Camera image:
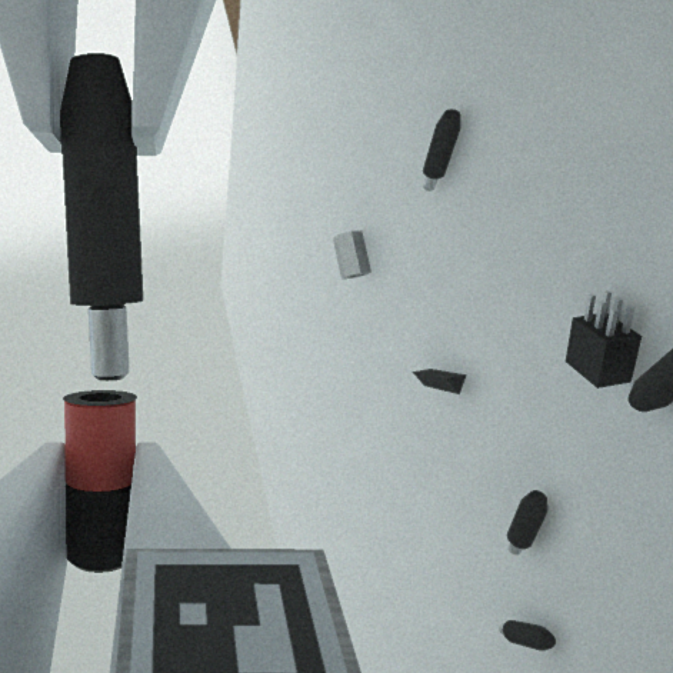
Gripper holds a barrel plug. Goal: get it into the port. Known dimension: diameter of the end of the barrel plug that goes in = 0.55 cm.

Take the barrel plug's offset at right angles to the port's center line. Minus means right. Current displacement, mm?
-2 mm
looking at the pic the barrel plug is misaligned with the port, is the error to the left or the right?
to the right
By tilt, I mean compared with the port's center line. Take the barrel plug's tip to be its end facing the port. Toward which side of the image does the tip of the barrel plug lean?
Right
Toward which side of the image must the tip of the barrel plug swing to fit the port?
Left
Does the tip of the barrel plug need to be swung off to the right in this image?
No.
